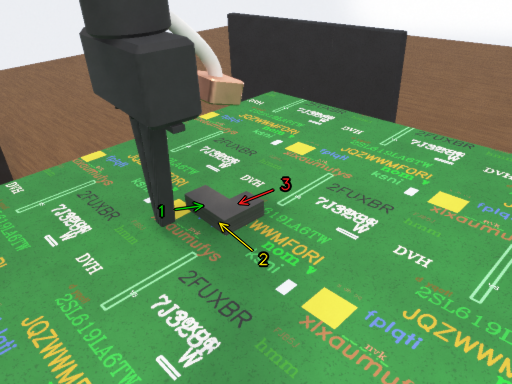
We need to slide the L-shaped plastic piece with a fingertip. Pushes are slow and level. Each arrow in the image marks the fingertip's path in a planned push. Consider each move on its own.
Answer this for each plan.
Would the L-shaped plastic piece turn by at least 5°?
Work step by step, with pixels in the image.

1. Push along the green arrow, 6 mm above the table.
Center of mass: (223, 208)
Path: (175, 209) to (202, 205)
Looking along the push, its line passes 17 mm left of the center of mass.
Pushing on the left turns it clockwise.
Answer: Yes

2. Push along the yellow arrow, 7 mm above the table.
Center of mass: (223, 208)
Path: (252, 250) to (219, 223)
Looking along the push, its line passes 16 mm left of the center of mass.
Pushing on the left turns it clockwise.
Answer: Yes
